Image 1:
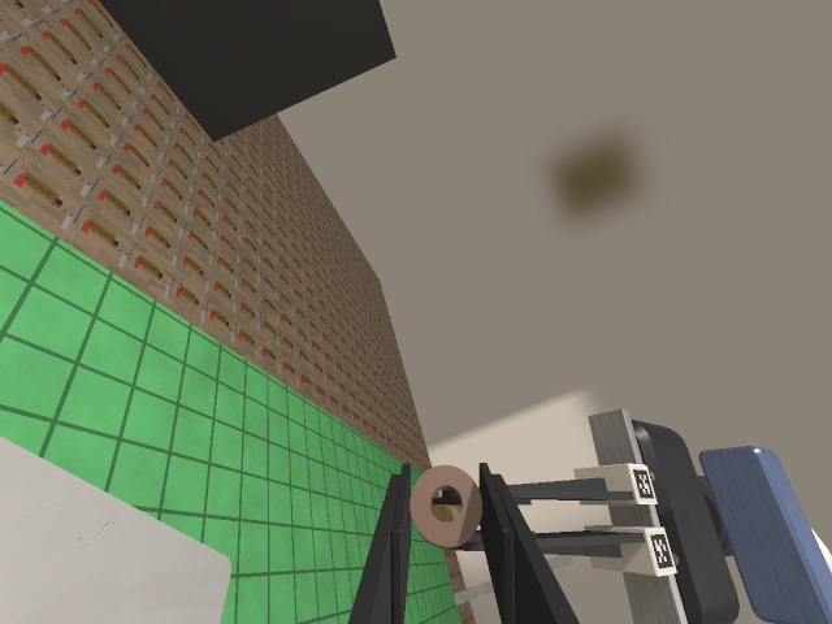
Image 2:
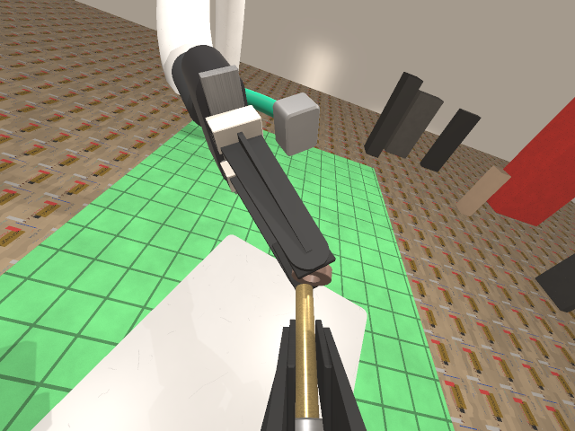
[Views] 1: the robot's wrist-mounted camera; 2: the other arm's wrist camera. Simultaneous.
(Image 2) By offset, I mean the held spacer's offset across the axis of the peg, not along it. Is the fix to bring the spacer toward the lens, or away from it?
Away from the lens, 2.4 mm.

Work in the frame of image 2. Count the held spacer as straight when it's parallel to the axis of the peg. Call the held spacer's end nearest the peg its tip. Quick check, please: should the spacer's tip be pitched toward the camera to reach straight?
Yes

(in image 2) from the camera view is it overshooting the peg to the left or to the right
to the right

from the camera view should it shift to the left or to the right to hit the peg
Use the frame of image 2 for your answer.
to the left

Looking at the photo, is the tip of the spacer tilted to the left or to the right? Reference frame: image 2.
To the left.

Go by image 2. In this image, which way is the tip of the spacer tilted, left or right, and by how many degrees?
Left, 9 degrees
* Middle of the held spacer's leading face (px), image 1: [445, 507]
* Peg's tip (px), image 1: [438, 520]
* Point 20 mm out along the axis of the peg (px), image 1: [426, 522]
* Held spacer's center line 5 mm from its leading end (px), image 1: [446, 503]
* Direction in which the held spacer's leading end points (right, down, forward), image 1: [0.02, 0.62, 0.78]
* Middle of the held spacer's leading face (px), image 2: [311, 278]
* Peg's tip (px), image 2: [304, 288]
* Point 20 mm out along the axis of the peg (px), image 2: [303, 254]
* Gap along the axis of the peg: 3.6 mm
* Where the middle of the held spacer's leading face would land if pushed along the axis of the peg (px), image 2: [311, 285]
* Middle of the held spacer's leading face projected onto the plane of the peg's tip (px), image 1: [447, 507]

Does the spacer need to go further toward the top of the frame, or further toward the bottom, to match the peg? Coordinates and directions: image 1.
Further toward the bottom

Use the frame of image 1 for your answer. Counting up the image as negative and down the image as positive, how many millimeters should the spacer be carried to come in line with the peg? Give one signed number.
+3.4 mm

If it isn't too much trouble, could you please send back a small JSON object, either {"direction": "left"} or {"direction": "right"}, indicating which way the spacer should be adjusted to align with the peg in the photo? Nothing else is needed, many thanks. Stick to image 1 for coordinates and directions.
{"direction": "left"}

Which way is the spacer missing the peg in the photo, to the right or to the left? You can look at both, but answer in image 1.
It's missing it to the right.
